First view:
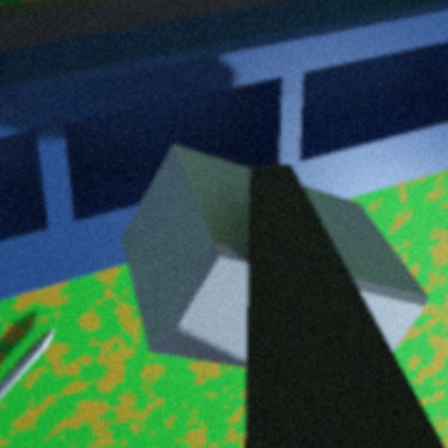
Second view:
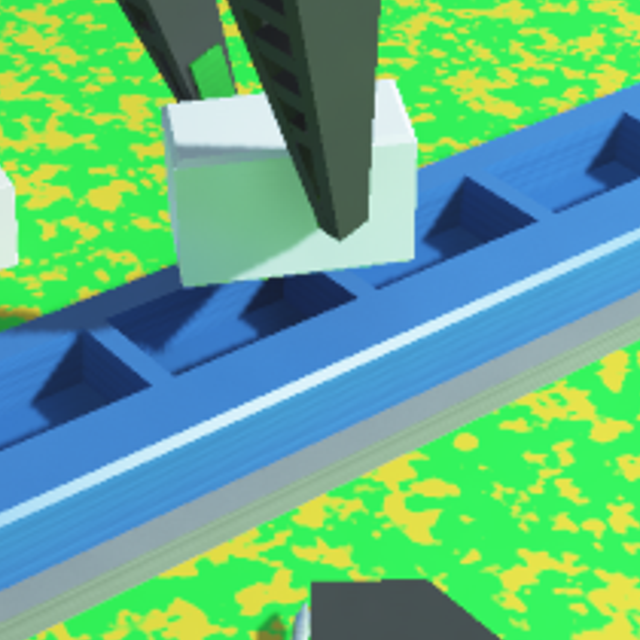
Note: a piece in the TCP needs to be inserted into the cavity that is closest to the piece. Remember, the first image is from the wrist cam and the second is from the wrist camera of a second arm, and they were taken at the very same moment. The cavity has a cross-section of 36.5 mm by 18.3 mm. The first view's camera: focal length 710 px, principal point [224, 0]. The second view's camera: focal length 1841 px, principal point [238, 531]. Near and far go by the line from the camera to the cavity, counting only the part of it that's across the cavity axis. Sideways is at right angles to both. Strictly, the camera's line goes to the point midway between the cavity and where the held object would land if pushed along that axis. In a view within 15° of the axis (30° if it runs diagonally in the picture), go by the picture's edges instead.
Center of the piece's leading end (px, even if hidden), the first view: [244, 215]
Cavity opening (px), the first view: [180, 147]
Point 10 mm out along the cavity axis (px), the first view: [203, 182]
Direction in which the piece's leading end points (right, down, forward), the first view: [-0.29, -0.37, 0.88]
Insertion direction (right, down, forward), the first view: [-0.39, -0.36, 0.85]
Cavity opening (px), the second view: [233, 308]
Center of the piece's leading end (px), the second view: [290, 245]
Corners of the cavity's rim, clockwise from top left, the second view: [104, 319], [286, 246], [358, 298], [174, 377]
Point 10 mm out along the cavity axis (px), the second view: [235, 254]
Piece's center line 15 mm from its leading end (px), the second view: [287, 162]
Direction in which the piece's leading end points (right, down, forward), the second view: [0.04, 0.71, 0.71]
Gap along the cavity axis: 12.7 mm
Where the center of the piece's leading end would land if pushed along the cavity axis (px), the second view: [285, 314]
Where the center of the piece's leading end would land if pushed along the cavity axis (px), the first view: [214, 169]

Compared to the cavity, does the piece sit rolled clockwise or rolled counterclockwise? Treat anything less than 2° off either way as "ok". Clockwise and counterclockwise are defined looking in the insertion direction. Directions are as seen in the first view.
Clockwise

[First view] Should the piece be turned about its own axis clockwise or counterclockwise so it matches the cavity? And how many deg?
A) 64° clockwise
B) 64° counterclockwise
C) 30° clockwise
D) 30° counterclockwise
D

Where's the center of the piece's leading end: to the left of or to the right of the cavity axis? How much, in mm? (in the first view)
Right, 2.6 mm

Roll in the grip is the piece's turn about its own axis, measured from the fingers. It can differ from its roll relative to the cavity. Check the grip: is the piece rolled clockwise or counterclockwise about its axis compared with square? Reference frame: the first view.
Clockwise

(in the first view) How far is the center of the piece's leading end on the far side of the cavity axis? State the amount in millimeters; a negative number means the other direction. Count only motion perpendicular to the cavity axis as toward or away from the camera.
+7.9

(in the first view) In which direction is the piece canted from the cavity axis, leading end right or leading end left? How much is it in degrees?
Right, 5°

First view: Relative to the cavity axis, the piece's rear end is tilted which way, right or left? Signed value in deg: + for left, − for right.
+5
